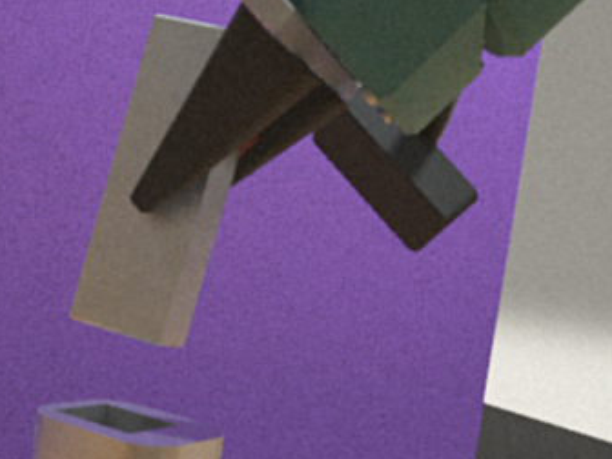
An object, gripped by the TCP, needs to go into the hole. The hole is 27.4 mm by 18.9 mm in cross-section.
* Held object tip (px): (127, 333)
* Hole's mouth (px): (116, 417)
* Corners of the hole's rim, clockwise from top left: (53, 410), (106, 403), (180, 425), (129, 434)
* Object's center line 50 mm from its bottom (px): (180, 146)
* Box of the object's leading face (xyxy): [72, 319, 178, 347]
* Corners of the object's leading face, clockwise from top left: (72, 319), (99, 323), (178, 347), (157, 345)
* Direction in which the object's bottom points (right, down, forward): [-0.28, 0.96, 0.04]
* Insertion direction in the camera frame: [-0.12, 0.99, 0.12]
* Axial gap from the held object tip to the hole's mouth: 22 mm
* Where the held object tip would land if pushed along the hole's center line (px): (118, 416)

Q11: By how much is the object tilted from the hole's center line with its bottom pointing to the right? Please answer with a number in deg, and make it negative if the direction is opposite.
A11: -10

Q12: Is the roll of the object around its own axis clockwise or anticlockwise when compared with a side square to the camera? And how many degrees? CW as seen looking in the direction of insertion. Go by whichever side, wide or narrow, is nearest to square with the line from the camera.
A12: Clockwise, 23 deg

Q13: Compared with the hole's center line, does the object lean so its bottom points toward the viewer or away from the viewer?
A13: Toward

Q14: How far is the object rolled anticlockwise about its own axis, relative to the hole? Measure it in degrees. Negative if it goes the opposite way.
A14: 19

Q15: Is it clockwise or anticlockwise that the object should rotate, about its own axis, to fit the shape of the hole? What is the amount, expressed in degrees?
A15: Clockwise, 19 deg
